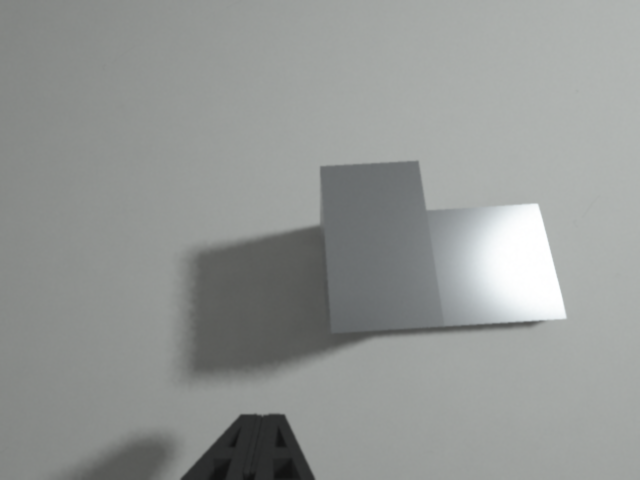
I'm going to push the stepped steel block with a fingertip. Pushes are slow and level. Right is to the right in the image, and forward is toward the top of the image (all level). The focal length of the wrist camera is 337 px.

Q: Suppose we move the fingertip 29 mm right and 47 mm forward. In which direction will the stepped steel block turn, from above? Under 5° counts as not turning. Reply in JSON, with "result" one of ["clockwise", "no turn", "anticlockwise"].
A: {"result": "clockwise"}
